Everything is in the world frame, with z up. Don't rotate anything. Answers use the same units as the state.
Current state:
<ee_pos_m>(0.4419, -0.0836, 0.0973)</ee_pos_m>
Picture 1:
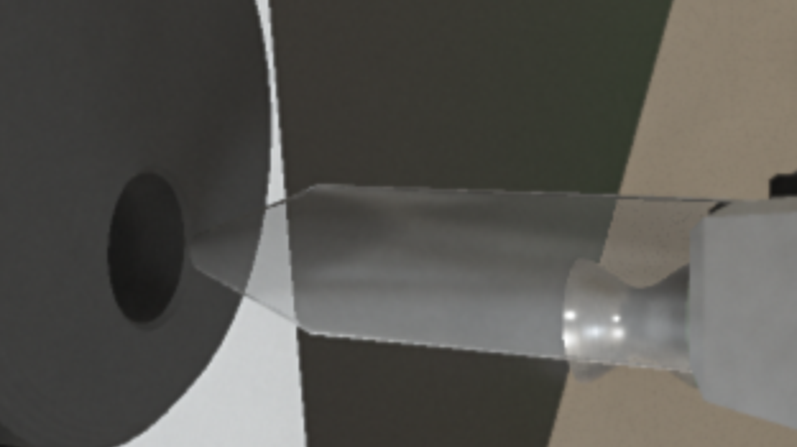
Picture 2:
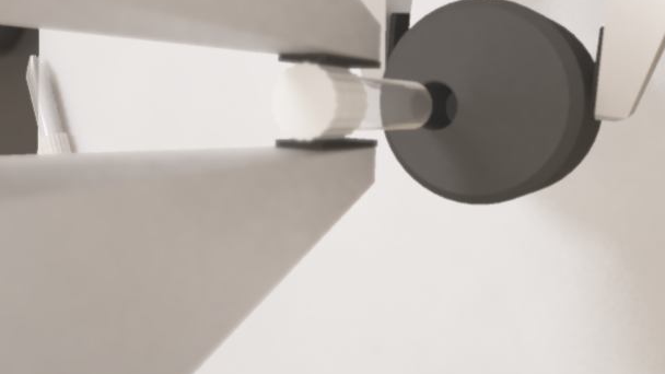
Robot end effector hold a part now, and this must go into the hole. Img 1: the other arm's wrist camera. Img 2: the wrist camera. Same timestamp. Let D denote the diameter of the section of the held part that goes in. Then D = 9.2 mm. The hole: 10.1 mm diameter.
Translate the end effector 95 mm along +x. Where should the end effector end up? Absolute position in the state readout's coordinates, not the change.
(0.5369, -0.0836, 0.0973)
